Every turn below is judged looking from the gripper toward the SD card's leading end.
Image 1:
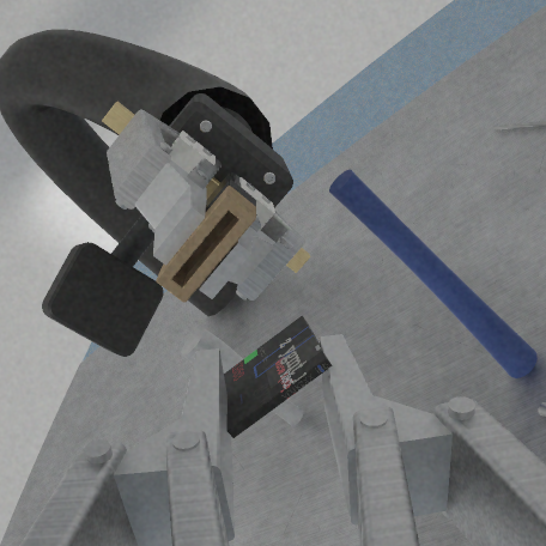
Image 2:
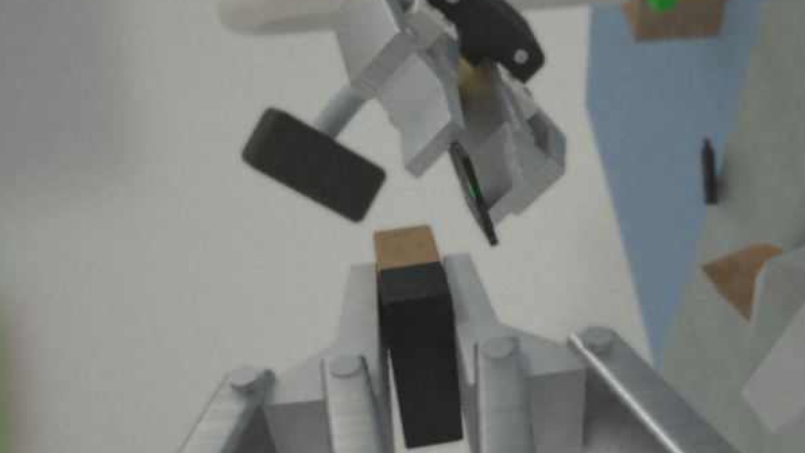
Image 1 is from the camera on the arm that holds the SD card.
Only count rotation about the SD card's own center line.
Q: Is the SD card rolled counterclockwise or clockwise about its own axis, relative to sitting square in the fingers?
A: Counterclockwise
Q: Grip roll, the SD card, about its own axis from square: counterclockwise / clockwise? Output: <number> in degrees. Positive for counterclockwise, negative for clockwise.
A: 30.5
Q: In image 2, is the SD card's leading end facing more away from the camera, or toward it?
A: Toward
